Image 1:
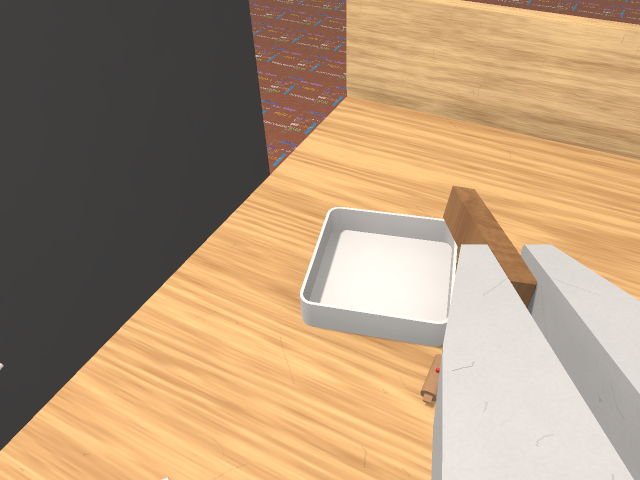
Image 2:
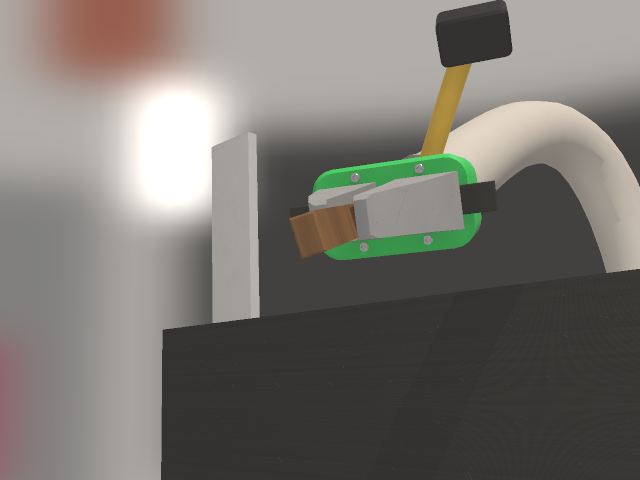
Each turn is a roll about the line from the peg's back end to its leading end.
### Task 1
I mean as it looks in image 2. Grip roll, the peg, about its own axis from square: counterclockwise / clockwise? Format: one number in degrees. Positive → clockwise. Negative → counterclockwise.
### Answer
-11
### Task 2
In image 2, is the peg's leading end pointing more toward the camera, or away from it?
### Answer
toward
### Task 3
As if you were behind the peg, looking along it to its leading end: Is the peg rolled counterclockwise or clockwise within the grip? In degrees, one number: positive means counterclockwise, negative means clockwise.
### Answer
-11
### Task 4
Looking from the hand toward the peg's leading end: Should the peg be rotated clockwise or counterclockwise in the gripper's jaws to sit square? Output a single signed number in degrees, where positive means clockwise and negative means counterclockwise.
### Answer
-11
